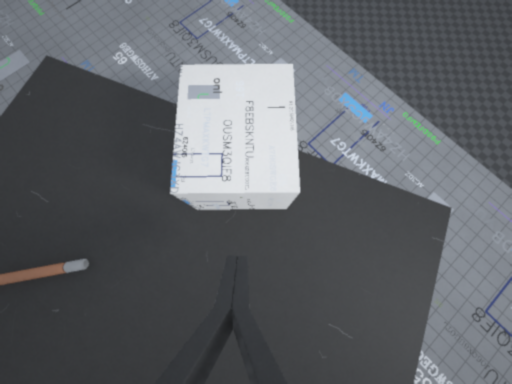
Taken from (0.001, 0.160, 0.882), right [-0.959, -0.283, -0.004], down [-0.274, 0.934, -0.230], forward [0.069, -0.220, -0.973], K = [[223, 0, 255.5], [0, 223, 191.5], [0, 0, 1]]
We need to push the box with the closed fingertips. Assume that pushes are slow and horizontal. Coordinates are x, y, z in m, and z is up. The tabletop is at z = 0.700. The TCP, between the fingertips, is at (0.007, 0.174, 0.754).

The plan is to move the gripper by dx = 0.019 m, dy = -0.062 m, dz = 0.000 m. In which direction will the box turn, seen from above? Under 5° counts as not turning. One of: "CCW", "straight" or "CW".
straight
